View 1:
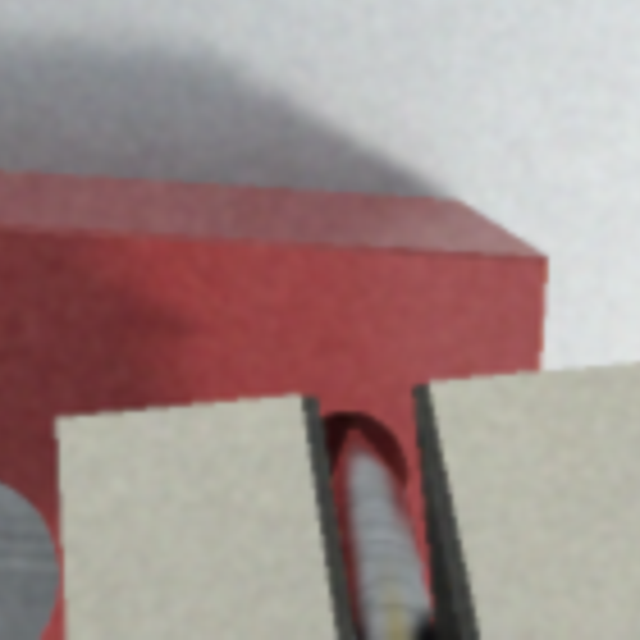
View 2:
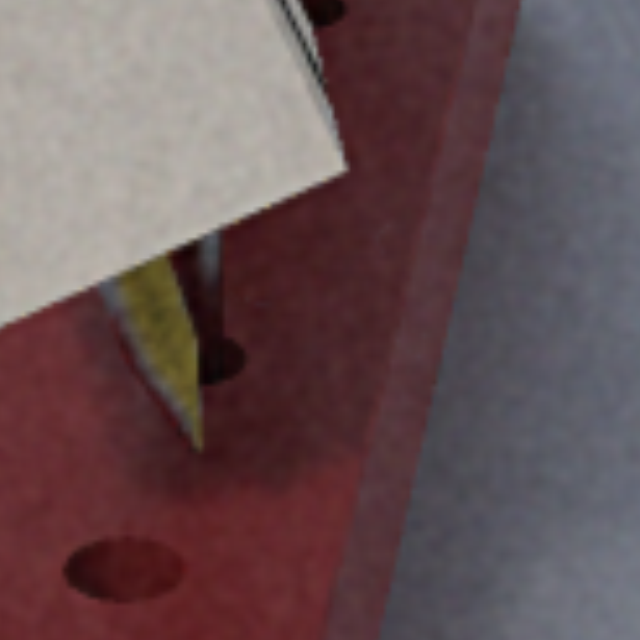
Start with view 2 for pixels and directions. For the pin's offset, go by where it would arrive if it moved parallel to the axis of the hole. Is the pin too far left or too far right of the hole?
right
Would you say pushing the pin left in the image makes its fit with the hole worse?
No
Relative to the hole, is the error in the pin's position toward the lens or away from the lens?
Away from the lens
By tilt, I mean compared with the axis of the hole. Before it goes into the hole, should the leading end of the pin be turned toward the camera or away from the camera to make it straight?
away
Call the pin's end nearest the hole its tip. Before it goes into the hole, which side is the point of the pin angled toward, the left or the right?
It's angled toward the right.
